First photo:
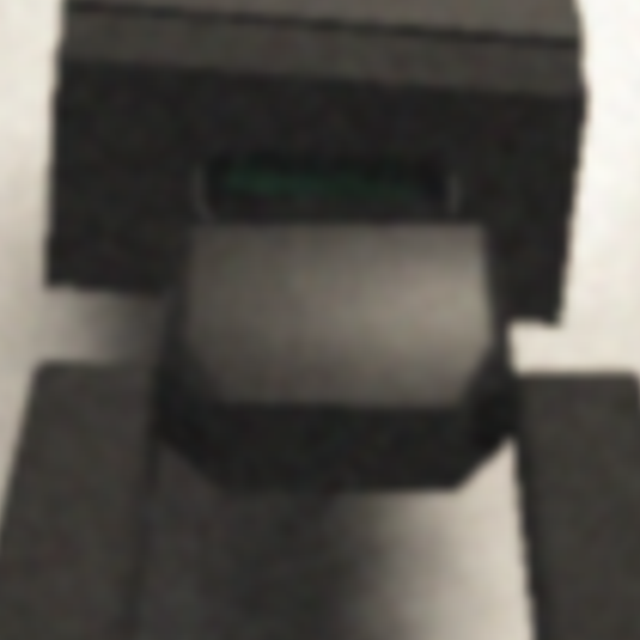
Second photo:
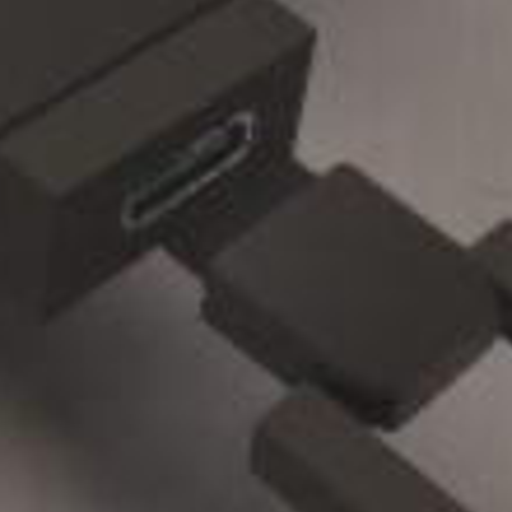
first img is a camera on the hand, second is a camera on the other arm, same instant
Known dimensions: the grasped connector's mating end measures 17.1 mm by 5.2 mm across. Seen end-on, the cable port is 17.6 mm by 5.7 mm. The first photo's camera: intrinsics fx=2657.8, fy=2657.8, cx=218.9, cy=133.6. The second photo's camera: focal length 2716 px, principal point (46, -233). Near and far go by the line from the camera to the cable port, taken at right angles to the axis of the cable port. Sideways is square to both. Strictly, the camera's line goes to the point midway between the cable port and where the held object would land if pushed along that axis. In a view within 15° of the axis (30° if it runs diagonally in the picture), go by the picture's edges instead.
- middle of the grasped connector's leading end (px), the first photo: (333, 229)
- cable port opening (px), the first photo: (325, 193)
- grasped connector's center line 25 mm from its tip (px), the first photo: (337, 408)
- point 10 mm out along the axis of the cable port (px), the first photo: (324, 255)
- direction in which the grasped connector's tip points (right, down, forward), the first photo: [0.03, -0.41, 0.91]
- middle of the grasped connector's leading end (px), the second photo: (218, 195)
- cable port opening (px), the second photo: (189, 170)
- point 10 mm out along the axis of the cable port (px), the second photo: (261, 226)
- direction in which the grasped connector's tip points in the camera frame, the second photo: [-0.70, -0.48, 0.53]
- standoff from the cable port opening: 3.7 mm
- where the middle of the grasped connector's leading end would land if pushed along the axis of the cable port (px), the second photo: (192, 174)
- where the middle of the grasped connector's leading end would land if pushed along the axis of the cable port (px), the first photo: (333, 207)

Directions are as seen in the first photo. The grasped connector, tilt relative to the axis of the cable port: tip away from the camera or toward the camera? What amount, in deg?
toward, 1°

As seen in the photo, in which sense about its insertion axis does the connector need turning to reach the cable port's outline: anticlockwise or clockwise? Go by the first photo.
clockwise

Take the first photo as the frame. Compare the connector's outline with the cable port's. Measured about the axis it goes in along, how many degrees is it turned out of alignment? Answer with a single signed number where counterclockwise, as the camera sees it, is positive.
+4 degrees

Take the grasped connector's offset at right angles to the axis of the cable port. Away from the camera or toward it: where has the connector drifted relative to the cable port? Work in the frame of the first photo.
Away from it

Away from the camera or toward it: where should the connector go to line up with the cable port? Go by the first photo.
Toward it

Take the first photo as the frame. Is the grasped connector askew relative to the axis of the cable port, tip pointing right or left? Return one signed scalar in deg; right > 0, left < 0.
-1
